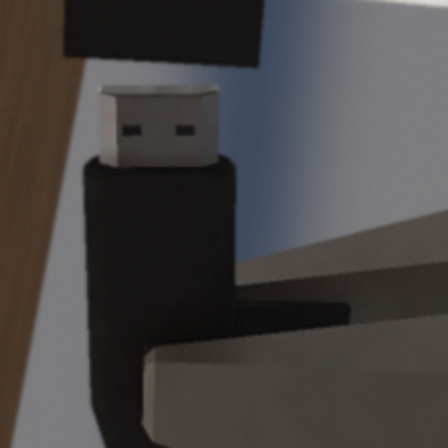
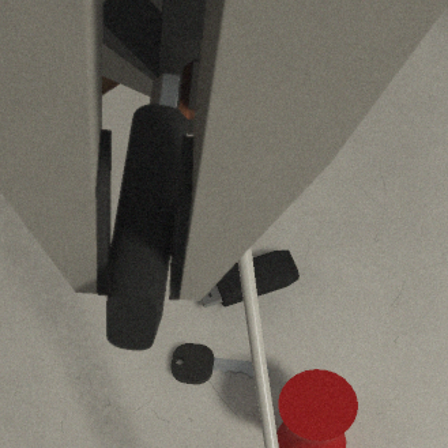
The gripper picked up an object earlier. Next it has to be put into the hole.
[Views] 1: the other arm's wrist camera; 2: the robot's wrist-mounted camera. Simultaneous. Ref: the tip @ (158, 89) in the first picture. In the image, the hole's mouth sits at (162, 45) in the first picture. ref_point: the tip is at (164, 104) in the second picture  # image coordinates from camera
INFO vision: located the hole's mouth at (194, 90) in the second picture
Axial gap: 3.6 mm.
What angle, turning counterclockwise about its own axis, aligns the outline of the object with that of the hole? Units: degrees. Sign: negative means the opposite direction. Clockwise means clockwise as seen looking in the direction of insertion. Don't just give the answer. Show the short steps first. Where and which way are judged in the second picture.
Across its tip, its midline runs from (151, 103) to (176, 106)
Matched to the hole, that would run from (151, 103) to (176, 106)
So it's rolled about 0°
Answer: 0
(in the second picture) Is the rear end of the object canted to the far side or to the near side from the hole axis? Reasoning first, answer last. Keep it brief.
If it were straight, the object would be seen about 47° from end-on
It's seen about 44° from end-on
Its rear end leans 47 - 44 = 3° to the near side, so its tip points to the far side
Answer: Near side
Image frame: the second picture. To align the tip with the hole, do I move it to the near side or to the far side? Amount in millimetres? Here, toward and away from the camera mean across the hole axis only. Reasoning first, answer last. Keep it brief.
The second picture: tip at (164, 104), hole at (194, 90)
The first picture: tip at (158, 89), hole at (162, 45)
Let g be the gap along the axis, d the offset away from the second picture's camera, and s the offset to the right in the second picture
s ≈ -5.3 mm
In the second picture it looks 2.5 mm out along the axis: 0.72 g + 0.69 d + 0.01 s = 2.5
In the first picture it looks -0.1 mm across the axis (right is positive): -1.0 d + 0.04 s = -0.1
Solving: g = 3.7 mm, d = -0.1 mm
Answer: 0.1 mm to the far side
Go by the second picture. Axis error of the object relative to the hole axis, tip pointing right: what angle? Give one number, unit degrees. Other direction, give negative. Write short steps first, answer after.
Tip at (164, 104)
30 mm back along its center line: (143, 240)
If it were straight, that would be at (157, 248)
The difference has a component of 13.7 px left
At about 6.09 px/mm, that's 13.7 / 6.09 = 2.2 mm
Its rear end leans asin(2.2 / 30) = 4° that way, so its tip points right
Answer: 4
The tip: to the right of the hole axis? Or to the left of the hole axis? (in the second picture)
Left
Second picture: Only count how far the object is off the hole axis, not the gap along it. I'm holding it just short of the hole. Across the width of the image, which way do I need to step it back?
To the right.
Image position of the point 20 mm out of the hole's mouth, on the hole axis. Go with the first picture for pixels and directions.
(154, 198)
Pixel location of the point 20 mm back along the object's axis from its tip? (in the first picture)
(160, 249)
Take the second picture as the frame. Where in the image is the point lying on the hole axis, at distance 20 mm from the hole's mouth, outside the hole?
(191, 182)
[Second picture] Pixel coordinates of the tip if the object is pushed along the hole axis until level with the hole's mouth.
(164, 88)
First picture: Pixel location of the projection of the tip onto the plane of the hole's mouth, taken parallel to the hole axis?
(160, 59)
